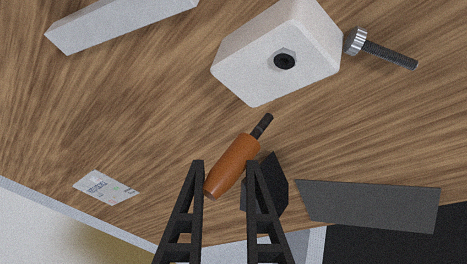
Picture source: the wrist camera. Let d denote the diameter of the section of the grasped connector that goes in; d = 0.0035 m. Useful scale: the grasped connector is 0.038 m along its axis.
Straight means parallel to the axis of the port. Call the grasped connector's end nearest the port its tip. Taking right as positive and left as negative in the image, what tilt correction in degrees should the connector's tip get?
-19°
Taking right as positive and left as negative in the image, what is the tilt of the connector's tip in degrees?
19°
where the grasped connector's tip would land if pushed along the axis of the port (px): [284, 61]
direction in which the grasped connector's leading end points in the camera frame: [0.56, -0.69, 0.46]
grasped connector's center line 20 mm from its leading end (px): [239, 154]
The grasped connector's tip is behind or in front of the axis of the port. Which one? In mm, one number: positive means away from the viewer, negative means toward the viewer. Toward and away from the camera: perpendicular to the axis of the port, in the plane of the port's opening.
0
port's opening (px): [284, 61]
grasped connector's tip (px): [270, 115]
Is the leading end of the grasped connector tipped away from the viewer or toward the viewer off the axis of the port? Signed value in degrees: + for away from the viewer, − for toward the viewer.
-2
